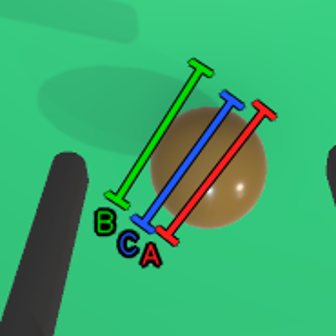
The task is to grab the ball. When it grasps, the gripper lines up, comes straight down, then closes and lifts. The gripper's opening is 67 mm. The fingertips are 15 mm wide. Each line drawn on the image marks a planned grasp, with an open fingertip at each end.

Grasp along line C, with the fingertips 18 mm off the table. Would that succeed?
Yes.
